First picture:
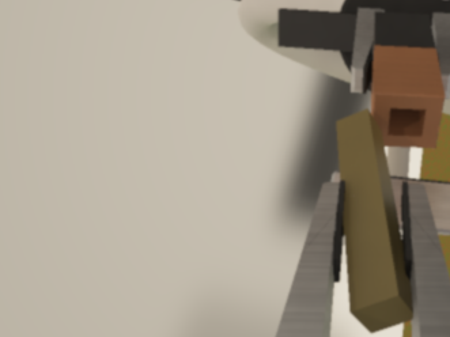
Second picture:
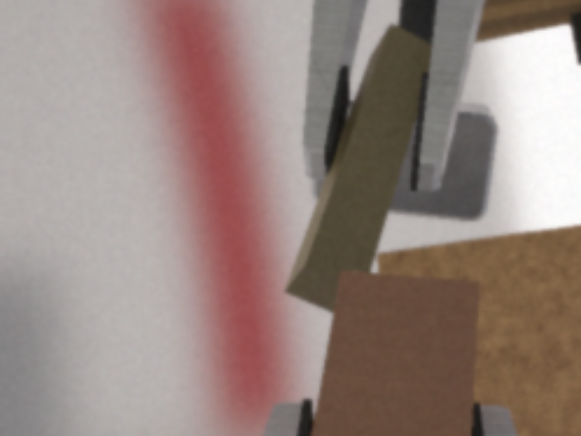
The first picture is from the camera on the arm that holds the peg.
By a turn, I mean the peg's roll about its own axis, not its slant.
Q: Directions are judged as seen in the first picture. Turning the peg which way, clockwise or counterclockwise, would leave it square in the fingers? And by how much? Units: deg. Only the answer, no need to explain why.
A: 24° clockwise

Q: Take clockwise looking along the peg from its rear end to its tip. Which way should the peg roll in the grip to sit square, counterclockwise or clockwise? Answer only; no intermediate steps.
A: Clockwise
